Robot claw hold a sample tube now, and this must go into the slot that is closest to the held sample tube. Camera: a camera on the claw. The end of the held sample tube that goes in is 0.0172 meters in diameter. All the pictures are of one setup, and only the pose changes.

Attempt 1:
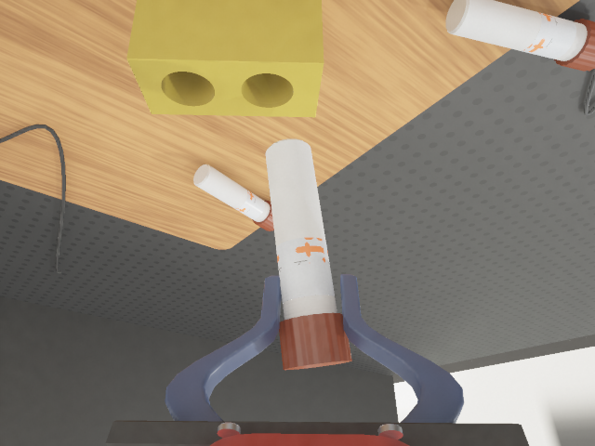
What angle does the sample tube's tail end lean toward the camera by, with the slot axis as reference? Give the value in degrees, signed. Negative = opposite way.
0
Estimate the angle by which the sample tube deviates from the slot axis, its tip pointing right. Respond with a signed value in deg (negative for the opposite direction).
-7
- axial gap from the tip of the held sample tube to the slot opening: 22.6 mm

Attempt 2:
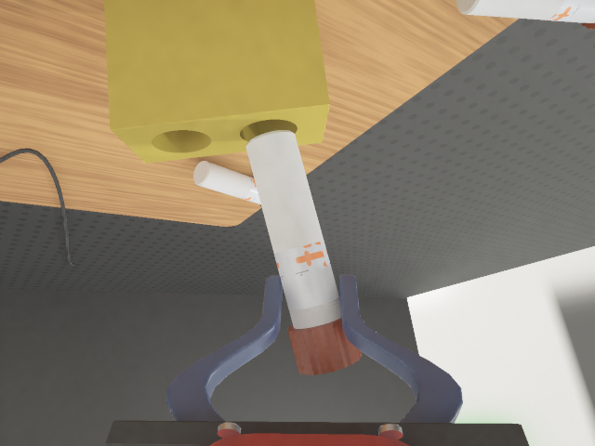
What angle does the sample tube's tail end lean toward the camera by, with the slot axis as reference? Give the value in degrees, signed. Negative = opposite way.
-6
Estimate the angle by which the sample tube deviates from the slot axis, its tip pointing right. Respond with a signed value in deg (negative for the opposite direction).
-8
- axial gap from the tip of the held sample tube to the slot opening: 3.1 mm

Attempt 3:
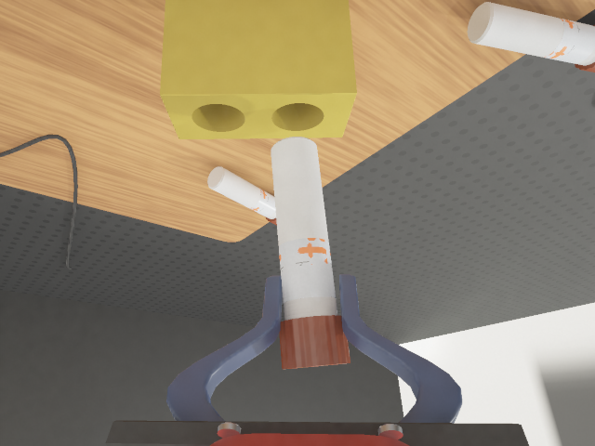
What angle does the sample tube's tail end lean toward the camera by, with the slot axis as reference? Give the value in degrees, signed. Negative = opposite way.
2
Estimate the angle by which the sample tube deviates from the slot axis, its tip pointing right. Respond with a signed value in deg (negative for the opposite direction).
-3
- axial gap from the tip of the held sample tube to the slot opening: 13.2 mm

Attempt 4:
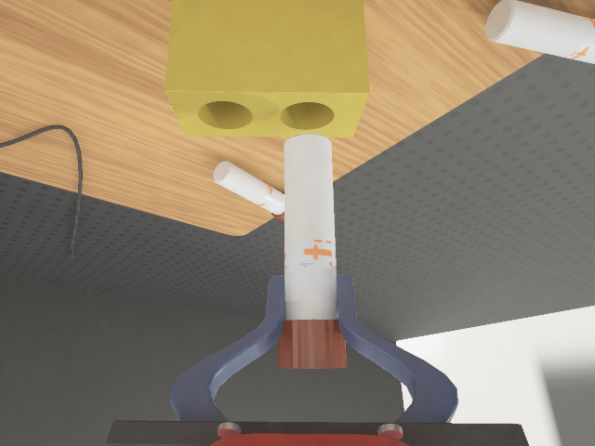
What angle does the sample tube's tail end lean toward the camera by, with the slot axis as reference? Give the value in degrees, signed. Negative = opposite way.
0
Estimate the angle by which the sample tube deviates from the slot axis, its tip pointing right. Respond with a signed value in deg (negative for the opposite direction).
0
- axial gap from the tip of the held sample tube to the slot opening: 10.6 mm
